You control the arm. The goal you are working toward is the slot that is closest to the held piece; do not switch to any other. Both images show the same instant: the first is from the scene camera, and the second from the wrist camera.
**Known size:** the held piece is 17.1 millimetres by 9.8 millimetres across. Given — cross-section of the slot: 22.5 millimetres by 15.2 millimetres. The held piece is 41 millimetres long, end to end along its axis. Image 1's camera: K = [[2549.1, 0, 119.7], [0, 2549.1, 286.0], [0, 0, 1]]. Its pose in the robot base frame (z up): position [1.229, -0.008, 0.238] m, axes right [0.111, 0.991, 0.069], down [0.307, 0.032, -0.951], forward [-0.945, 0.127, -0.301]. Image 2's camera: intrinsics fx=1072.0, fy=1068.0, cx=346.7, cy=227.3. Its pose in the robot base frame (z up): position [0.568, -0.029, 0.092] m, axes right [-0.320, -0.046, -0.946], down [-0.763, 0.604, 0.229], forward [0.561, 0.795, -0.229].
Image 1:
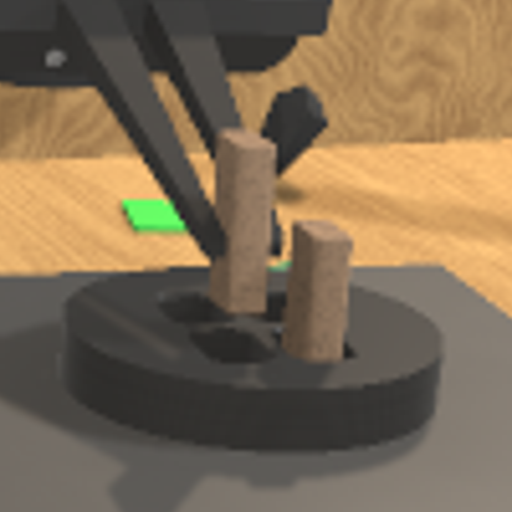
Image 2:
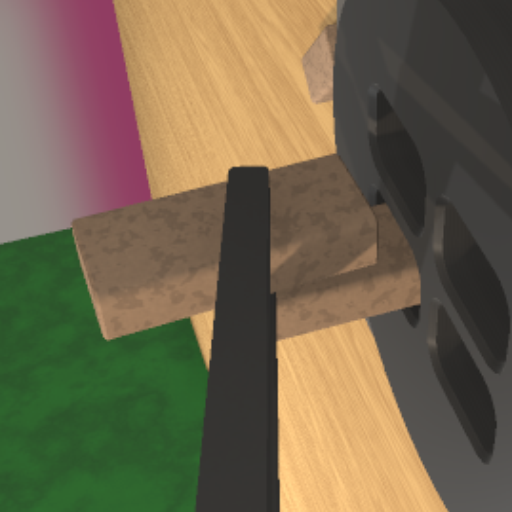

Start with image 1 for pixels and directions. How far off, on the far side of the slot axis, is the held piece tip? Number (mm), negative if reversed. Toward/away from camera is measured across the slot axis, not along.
6.2

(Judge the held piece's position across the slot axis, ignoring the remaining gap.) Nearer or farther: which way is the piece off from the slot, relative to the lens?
Farther

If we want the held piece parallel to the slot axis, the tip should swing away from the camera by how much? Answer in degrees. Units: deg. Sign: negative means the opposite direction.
3

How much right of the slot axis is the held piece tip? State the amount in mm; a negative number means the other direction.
0.6

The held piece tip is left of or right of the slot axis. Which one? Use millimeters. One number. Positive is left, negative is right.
-0.6

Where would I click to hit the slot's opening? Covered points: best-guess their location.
(230, 345)

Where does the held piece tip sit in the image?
(236, 305)

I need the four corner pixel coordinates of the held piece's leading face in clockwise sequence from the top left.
(208, 297), (243, 296), (265, 314), (229, 315)

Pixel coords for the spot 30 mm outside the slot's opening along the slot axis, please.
(241, 224)

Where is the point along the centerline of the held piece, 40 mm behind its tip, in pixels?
(246, 140)

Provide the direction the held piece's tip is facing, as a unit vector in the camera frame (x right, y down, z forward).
[-0.04, 0.97, 0.26]

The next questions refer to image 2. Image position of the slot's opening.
(395, 159)

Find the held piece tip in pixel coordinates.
(357, 207)

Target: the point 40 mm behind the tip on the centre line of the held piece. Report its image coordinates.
(91, 278)

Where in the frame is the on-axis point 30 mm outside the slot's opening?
(203, 202)

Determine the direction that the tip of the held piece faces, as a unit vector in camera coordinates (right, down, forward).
[0.93, -0.26, 0.27]

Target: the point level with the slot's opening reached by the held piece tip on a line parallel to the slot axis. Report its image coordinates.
(407, 194)

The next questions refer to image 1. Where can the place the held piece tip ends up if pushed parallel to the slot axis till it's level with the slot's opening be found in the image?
(233, 337)

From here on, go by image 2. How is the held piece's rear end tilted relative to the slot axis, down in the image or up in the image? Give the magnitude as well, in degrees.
down, 2°

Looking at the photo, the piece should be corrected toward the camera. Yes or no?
No
